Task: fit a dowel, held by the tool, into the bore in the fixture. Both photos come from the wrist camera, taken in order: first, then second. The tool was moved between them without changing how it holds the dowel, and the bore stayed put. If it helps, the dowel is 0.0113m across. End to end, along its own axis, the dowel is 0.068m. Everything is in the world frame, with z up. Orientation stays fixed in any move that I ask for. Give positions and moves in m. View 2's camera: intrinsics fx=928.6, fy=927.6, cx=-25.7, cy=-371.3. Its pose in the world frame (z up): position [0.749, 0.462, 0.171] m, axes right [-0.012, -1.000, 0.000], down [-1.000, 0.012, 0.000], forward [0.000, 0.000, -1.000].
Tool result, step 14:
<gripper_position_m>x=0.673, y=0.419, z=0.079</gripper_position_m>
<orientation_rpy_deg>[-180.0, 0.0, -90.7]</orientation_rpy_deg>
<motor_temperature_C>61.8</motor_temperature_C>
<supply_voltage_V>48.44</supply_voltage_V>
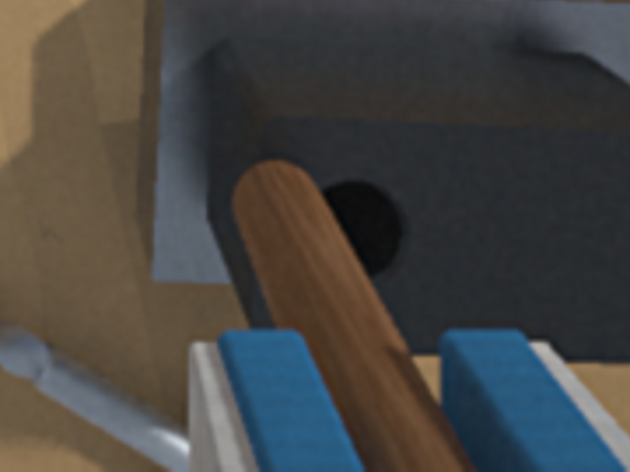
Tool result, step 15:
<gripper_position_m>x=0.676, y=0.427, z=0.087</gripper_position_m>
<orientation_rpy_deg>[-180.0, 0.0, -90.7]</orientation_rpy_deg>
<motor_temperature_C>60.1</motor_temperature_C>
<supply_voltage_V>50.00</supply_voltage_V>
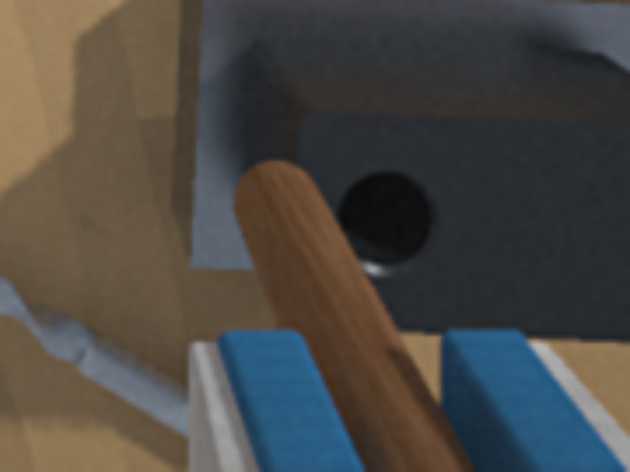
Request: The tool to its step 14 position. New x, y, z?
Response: x=0.673, y=0.419, z=0.079
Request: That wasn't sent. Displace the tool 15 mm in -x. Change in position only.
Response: x=-0.015, y=0.000, z=0.000
